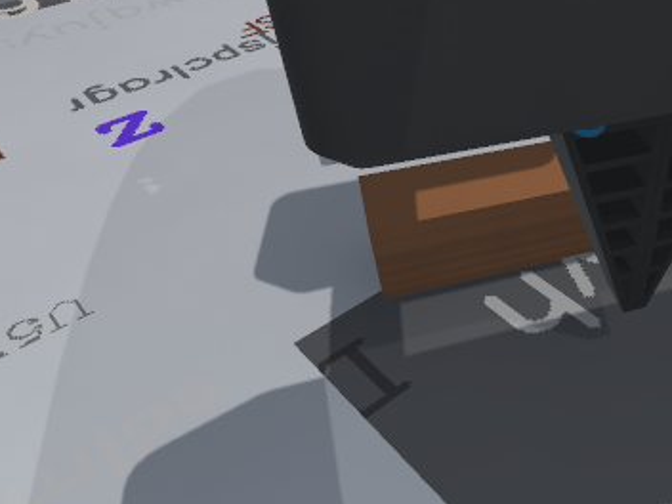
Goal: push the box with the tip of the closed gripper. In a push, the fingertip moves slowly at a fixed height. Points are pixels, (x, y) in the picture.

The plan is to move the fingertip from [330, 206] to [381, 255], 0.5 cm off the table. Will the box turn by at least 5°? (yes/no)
yes
